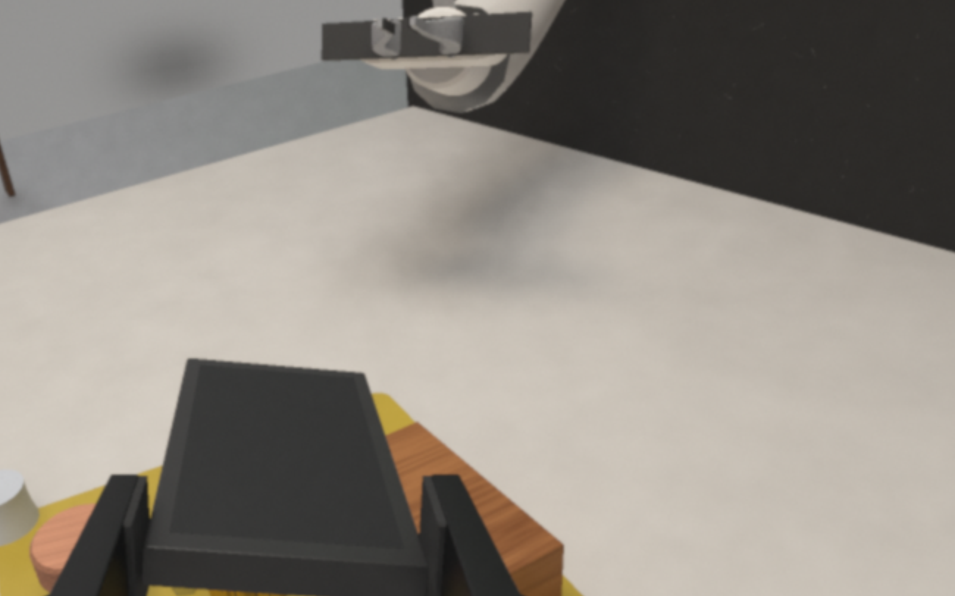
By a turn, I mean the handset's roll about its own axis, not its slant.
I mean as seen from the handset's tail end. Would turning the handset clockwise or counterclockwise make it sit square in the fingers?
Counterclockwise
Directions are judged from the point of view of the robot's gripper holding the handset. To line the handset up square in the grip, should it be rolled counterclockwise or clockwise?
Counterclockwise
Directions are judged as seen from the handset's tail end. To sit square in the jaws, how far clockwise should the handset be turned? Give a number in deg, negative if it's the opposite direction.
-6
